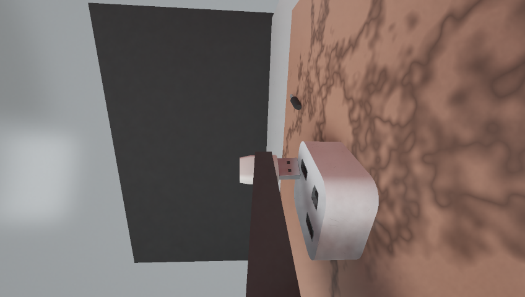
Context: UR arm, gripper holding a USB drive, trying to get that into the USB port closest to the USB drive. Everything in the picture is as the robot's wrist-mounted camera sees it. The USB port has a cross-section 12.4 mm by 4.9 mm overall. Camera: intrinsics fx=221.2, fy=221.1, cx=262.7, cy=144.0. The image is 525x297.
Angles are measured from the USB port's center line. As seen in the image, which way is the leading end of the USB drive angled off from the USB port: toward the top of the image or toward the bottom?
top

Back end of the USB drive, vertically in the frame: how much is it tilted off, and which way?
2°, down

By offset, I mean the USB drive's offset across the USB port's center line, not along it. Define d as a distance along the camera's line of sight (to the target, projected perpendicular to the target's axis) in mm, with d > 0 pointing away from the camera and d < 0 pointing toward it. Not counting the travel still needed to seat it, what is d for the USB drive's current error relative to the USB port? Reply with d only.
4

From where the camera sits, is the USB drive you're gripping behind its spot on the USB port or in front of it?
Behind

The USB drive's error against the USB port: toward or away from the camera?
Away
